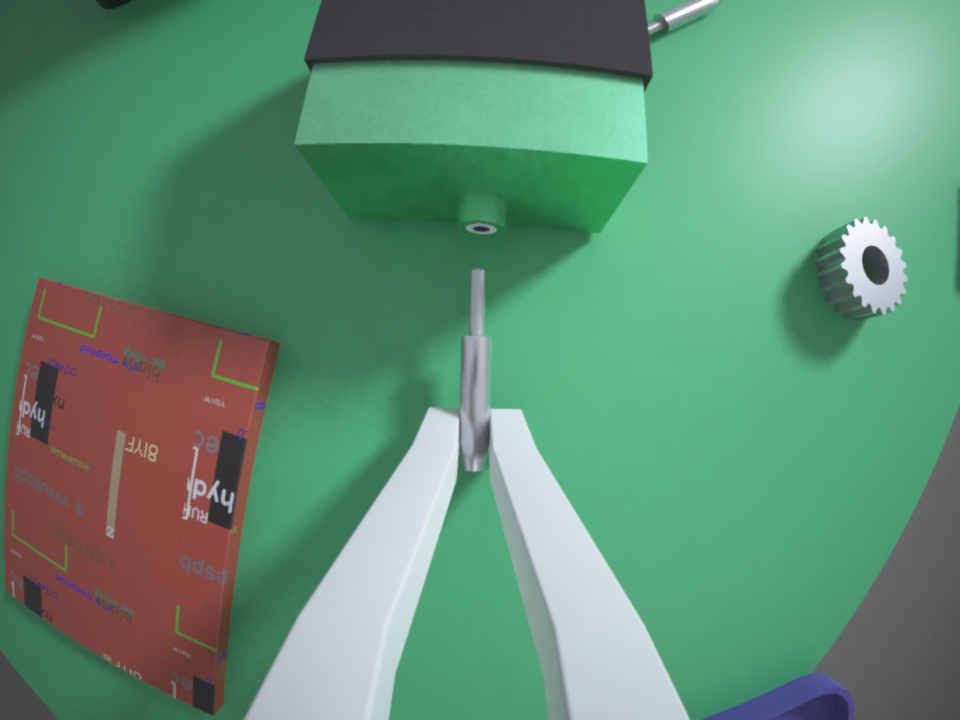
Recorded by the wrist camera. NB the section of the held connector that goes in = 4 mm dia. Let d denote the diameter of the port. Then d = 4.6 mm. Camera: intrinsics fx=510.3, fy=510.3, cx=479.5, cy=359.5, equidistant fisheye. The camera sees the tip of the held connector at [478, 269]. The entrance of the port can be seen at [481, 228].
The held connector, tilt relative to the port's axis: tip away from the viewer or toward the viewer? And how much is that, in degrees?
toward, 2 degrees
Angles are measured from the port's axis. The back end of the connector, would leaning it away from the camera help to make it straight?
No
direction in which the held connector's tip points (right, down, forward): [0.02, -1.00, 0.03]
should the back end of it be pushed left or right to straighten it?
left
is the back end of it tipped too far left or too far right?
right
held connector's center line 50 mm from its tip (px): [473, 460]
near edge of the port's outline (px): [481, 226]
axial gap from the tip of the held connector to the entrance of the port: 10 mm
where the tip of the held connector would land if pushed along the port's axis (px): [480, 233]
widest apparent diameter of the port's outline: 18 px
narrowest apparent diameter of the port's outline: 6 px
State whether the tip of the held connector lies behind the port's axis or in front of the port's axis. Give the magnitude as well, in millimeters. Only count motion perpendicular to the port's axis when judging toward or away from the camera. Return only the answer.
behind, 4 mm
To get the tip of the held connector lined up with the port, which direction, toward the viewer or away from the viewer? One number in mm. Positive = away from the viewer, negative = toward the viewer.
-4
